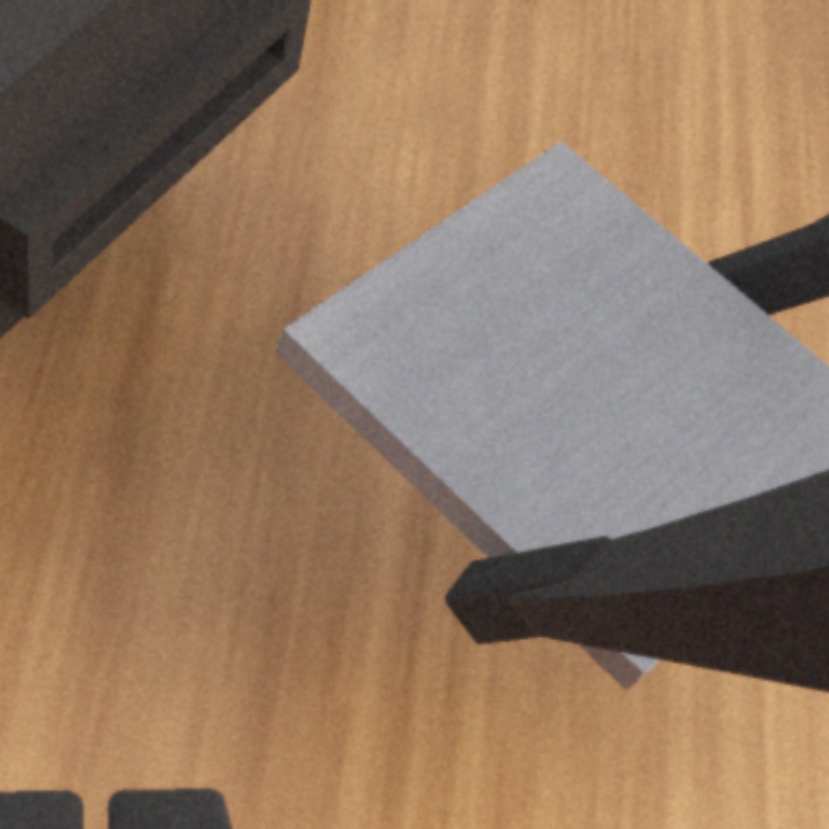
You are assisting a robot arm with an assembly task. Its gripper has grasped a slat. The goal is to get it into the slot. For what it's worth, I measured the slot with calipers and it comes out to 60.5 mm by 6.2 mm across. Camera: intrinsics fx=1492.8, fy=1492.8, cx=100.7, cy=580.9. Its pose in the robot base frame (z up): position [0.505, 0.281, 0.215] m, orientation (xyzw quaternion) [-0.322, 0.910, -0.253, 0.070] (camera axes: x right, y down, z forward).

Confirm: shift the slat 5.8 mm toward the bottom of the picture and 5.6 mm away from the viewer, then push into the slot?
No. Tilt the slat's rear end 11.1° toward the top of the picture and 3.1° away from the viewer, pivoting on its leading end. Then make that move, and guide it straight in.
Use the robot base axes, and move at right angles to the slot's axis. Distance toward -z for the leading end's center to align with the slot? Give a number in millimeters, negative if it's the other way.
+8.1
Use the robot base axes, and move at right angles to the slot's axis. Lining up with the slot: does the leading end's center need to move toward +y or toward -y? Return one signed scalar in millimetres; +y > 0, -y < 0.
+0.4
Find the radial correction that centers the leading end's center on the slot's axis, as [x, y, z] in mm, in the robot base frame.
[0.0, 0.4, -8.1]
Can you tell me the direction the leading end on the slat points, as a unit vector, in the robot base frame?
[0.98, -0.18, 0.09]
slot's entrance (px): [176, 145]
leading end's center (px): [423, 241]
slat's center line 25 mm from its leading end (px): [551, 356]
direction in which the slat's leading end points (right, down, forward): [-0.65, -0.70, 0.28]
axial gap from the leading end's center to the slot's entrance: 43.5 mm
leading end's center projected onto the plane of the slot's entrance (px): [182, 103]
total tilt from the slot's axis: 11.6°
